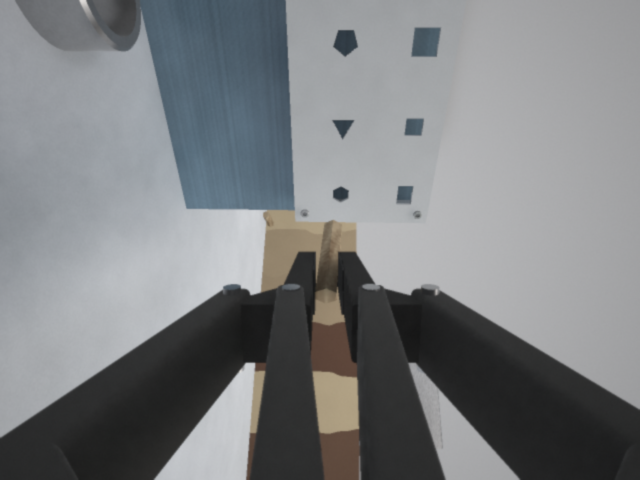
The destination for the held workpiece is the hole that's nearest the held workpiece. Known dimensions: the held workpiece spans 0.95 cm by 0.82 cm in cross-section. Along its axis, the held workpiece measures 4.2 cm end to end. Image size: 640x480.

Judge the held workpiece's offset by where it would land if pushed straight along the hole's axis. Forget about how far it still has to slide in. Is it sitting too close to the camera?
No

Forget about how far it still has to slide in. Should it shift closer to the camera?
Yes

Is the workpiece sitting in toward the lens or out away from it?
out

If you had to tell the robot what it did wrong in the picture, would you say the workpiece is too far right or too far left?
I'd say it's too far left.

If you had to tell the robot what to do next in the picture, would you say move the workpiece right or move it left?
I'd say move it right.

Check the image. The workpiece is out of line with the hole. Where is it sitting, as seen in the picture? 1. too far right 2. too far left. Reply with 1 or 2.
2

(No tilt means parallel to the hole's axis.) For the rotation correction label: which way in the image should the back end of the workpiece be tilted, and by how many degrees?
Right, 4.2°

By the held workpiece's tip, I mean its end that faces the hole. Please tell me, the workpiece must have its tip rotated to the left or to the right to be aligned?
To the left.

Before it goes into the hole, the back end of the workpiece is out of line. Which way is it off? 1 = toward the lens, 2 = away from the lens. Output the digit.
2
